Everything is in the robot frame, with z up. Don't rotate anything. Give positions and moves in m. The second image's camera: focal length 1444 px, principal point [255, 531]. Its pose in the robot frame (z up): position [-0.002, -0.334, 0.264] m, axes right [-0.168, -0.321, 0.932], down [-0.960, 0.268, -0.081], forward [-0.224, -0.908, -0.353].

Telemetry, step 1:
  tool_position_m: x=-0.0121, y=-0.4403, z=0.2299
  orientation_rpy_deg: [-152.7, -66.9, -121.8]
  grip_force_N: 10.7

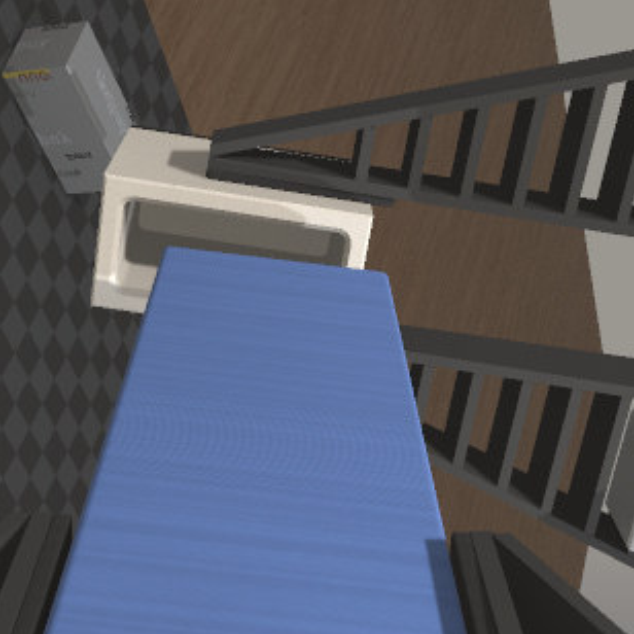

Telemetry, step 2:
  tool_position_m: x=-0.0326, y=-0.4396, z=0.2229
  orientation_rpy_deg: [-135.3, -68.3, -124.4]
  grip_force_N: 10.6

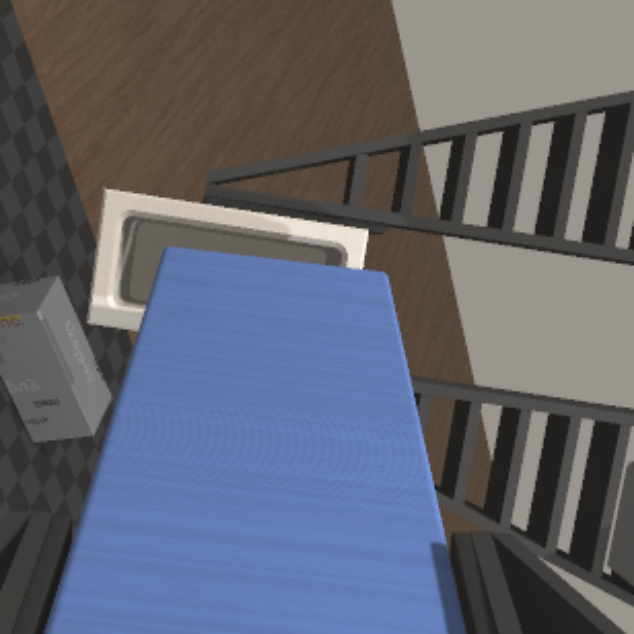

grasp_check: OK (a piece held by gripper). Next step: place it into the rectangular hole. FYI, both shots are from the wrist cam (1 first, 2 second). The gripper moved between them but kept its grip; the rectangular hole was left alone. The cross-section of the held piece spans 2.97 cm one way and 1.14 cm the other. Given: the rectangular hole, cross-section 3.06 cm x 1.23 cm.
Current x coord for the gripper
-0.0326
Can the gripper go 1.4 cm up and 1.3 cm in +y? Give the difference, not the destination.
x=0.0000, y=0.0130, z=0.0140
